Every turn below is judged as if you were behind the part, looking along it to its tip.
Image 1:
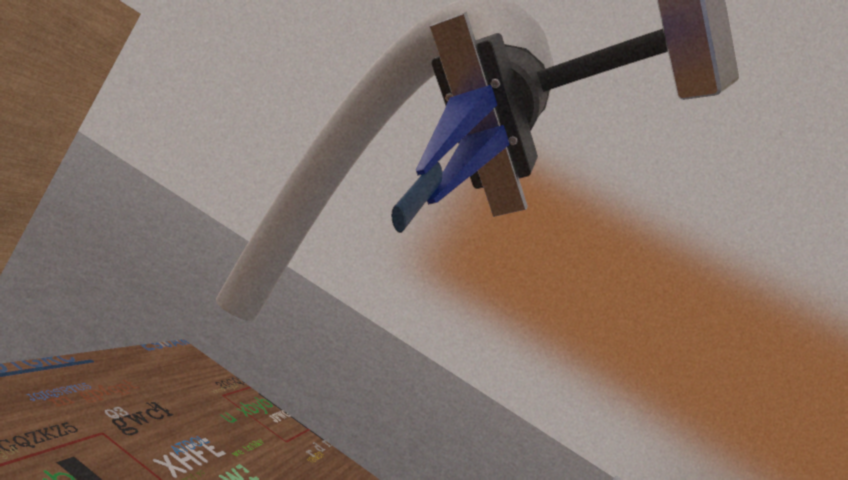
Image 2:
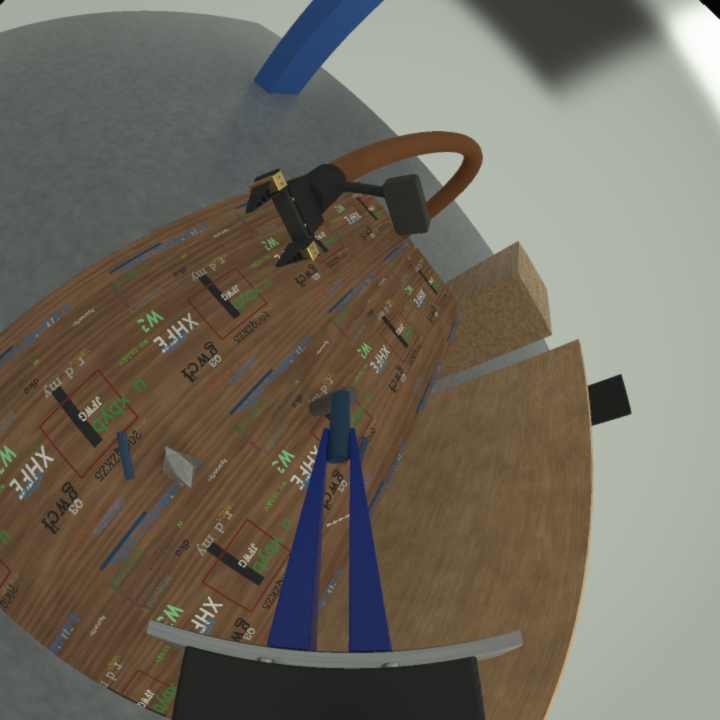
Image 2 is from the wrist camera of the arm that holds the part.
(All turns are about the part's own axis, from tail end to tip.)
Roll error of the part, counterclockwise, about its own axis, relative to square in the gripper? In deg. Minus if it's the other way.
16
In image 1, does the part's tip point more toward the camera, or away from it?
toward
